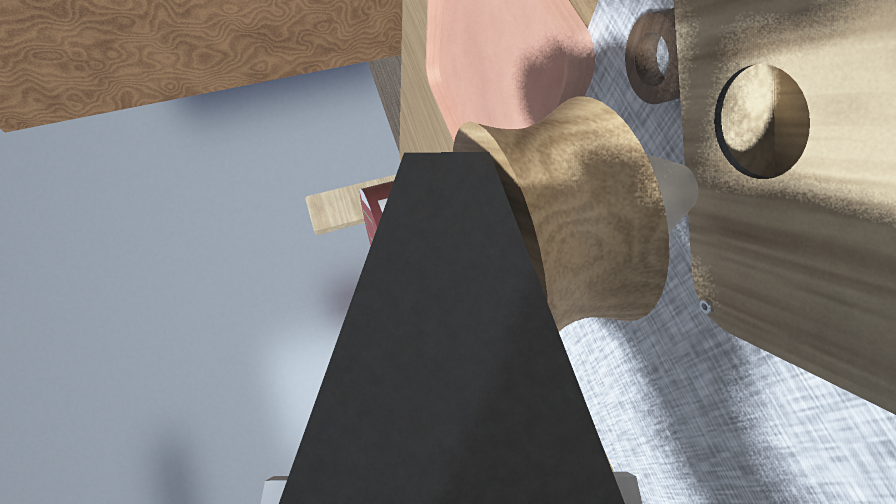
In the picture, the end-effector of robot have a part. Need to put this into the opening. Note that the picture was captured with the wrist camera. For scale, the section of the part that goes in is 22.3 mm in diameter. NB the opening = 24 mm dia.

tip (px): (681,186)
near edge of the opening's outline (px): (808,106)
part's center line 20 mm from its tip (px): (605,208)
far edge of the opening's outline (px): (716,136)
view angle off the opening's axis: 45.3°
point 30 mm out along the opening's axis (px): (633,156)
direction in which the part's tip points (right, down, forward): [0.94, -0.27, 0.20]
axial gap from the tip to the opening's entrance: 11.4 mm
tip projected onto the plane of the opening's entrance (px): (722,175)
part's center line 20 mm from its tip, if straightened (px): (605,208)

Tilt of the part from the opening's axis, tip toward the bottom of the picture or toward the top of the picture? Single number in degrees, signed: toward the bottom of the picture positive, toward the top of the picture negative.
0.0

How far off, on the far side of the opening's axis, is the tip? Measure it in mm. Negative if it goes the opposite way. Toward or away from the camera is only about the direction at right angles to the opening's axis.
12.9

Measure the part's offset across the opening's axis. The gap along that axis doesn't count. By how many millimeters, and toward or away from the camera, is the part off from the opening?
12.9 mm away from the camera.
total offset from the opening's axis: 15.8 mm
